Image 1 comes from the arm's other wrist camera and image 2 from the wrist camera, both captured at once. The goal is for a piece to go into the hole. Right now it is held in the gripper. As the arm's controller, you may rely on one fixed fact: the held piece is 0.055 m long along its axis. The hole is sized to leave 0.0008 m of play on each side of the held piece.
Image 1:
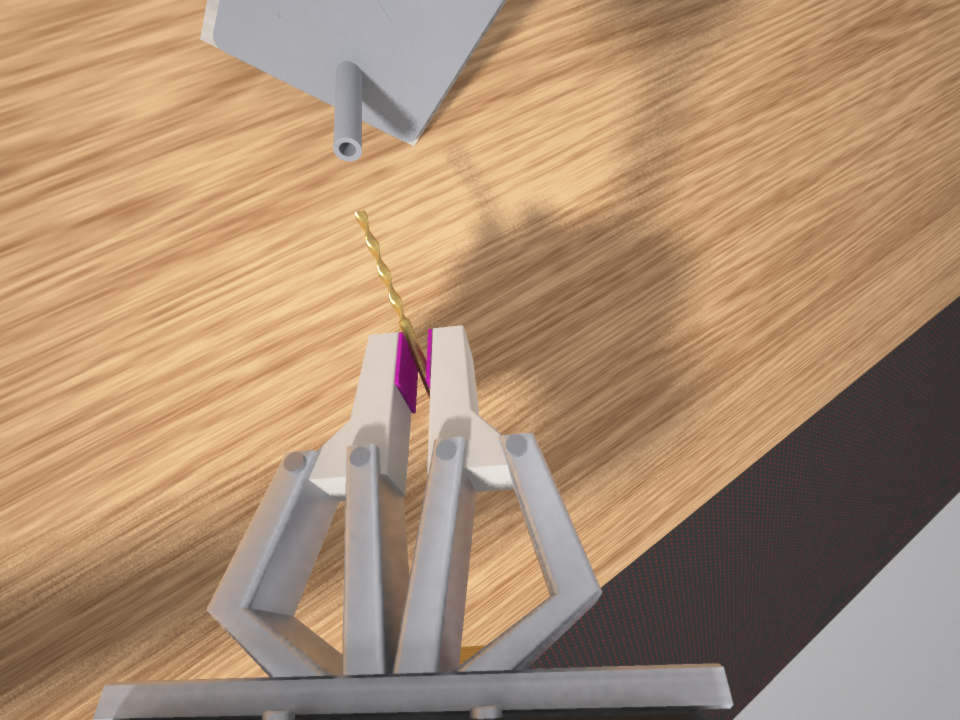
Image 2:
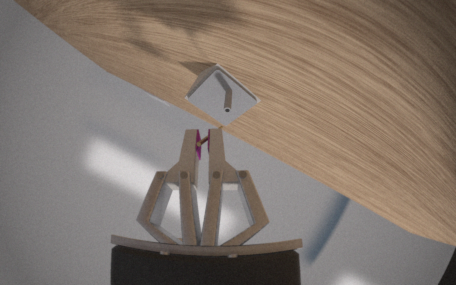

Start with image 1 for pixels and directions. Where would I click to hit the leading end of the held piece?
[359, 211]

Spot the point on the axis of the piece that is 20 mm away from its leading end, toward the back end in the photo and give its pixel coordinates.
[388, 283]

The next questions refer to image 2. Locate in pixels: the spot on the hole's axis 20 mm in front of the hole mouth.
[226, 123]

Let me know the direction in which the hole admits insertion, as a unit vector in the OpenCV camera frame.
[0.05, -0.77, 0.64]

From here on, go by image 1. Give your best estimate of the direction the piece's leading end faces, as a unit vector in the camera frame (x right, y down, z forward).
[-0.36, -0.93, -0.10]

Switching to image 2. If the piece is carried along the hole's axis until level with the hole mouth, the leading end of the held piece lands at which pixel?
[224, 110]

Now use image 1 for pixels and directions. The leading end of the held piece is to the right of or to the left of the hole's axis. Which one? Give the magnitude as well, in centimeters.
0.33 cm right

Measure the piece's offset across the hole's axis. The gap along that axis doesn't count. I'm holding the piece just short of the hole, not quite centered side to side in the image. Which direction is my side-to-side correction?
Leftward.

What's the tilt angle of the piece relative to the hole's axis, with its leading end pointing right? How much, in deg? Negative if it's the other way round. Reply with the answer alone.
-23

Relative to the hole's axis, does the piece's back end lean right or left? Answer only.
right

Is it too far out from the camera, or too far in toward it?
Too far in toward the camera, 0.9 mm.

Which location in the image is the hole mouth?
[347, 149]

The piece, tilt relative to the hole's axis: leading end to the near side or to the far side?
near side

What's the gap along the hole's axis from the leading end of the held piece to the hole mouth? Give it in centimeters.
2.46 cm

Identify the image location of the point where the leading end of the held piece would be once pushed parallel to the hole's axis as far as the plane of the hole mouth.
[359, 148]

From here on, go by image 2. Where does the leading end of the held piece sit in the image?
[222, 127]

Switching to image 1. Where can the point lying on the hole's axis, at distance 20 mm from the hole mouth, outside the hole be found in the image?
[346, 200]

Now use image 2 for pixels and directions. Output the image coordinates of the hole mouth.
[227, 110]

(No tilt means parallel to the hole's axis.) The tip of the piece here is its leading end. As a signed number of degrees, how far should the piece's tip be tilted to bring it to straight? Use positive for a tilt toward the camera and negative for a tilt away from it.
+32°
